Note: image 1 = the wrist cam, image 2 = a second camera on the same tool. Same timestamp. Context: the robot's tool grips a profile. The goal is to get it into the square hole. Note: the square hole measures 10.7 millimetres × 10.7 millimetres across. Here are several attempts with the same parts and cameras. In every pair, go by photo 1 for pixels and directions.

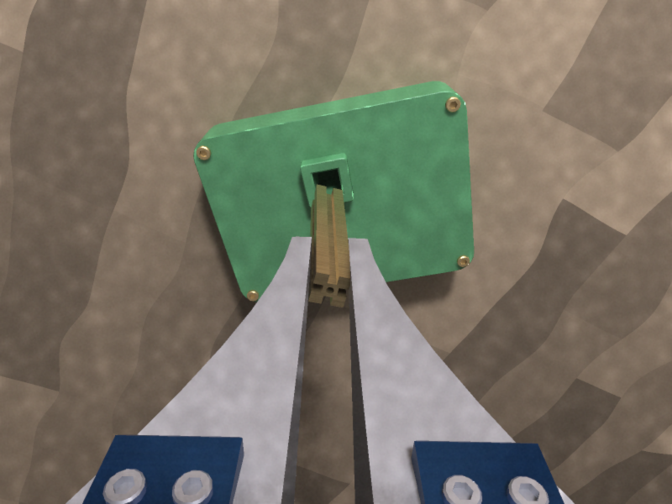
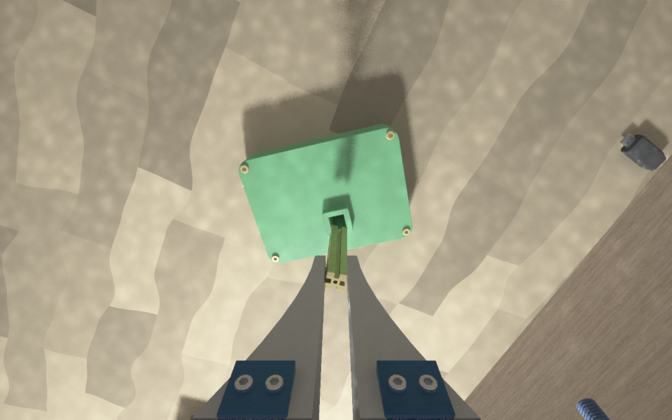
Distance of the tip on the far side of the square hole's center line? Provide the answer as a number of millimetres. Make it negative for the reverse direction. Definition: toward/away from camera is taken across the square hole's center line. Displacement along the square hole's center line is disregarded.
0
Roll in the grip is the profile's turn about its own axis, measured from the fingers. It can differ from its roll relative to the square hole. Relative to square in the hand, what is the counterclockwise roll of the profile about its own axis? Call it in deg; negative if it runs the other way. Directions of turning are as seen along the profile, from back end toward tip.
-11.9
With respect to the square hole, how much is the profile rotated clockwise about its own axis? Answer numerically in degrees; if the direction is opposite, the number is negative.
24.9
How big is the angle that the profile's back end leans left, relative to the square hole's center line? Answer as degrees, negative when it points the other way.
-1.7
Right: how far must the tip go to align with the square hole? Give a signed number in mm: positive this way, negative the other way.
0
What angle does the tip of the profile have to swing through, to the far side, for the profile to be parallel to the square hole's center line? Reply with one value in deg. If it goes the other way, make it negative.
1.5

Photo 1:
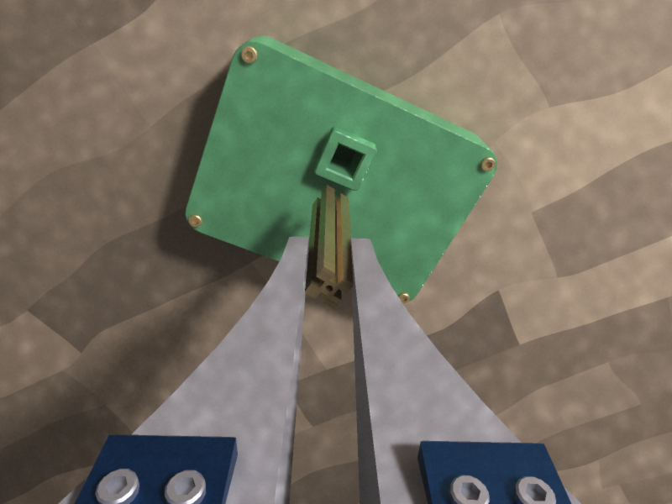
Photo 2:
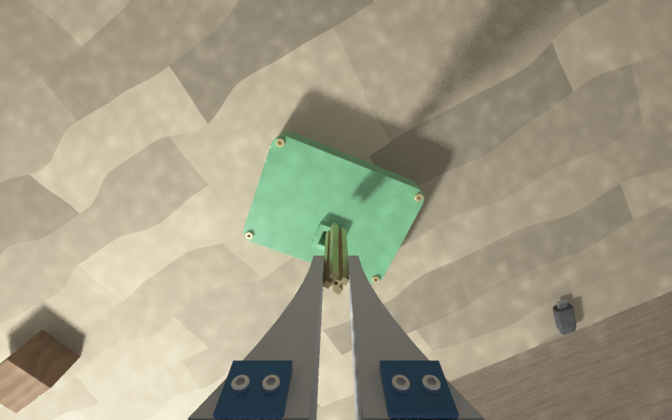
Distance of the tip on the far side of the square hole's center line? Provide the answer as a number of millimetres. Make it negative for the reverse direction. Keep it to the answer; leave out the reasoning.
11
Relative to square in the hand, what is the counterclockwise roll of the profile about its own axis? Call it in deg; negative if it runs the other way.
-31.6
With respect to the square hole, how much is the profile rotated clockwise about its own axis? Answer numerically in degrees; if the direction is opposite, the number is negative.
9.8
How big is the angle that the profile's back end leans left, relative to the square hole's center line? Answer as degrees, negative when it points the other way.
0.0
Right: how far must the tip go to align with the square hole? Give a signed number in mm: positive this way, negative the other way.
6
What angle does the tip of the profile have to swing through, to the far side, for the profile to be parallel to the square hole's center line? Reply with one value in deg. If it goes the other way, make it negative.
0.0
